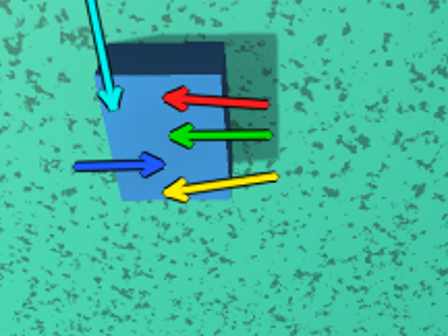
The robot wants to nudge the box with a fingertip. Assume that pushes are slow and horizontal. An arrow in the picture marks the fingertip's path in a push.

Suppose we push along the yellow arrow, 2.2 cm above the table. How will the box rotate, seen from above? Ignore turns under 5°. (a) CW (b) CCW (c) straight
a
